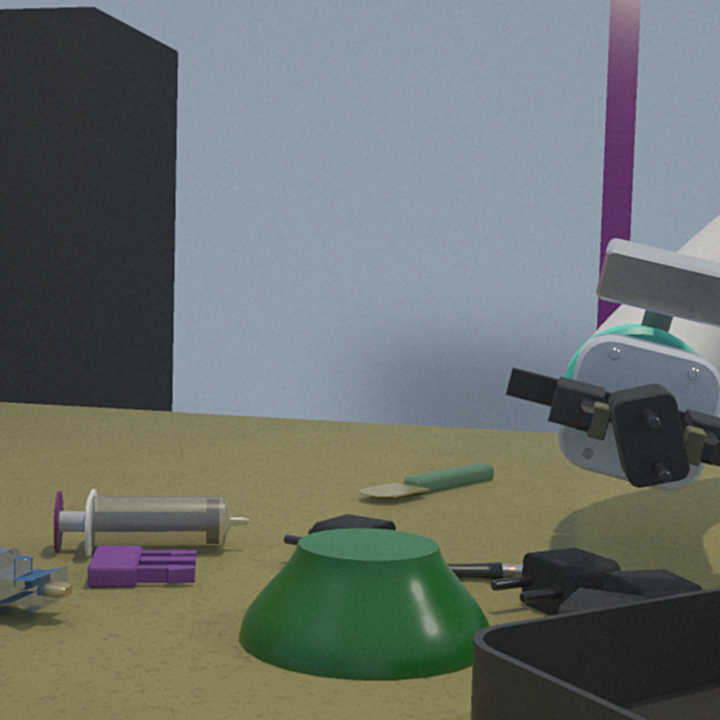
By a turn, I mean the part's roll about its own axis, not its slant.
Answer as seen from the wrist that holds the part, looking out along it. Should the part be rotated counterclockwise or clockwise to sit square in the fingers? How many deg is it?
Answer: counterclockwise, 26 degrees
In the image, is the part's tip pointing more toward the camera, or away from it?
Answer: toward
